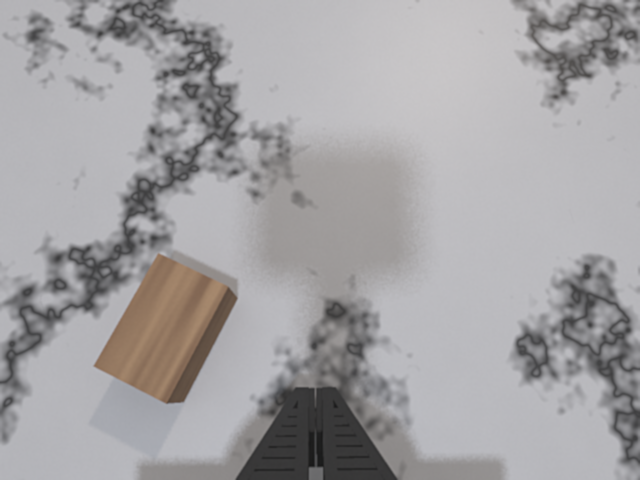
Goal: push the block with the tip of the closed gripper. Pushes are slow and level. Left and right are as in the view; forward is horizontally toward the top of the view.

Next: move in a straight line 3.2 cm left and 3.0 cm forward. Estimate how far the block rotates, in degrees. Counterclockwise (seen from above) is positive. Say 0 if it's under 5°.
14

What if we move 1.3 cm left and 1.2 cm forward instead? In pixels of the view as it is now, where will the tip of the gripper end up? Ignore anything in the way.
(272, 364)

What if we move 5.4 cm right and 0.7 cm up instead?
(509, 405)

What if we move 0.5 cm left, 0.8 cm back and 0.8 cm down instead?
(297, 431)

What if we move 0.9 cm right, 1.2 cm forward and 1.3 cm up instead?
(350, 360)

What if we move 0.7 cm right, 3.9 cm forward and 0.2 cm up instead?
(338, 271)

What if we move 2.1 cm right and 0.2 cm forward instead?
(386, 396)
